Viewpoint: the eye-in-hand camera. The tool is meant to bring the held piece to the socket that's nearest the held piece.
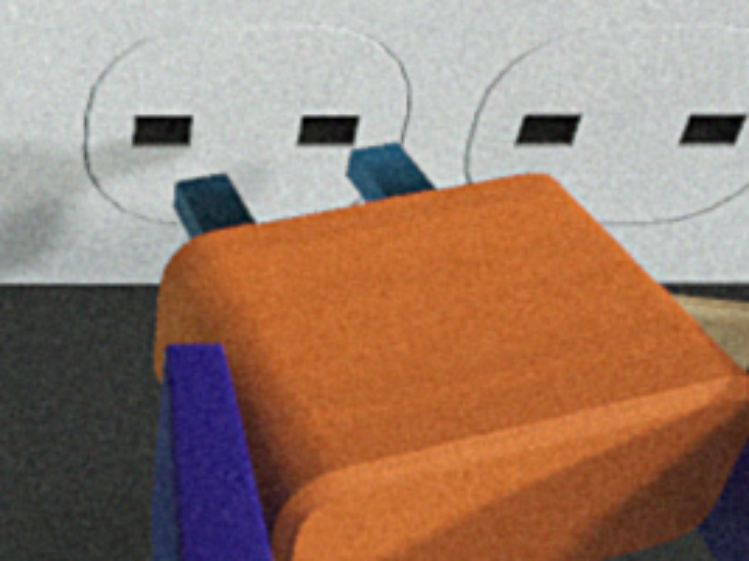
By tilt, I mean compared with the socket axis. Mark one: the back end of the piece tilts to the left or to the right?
right
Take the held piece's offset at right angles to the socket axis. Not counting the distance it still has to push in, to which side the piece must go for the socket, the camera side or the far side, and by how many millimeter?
To the far side, 5.4 mm.
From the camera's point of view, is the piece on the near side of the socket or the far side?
The near side.
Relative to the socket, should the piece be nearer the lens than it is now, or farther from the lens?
Farther
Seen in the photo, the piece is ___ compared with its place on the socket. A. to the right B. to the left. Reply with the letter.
A
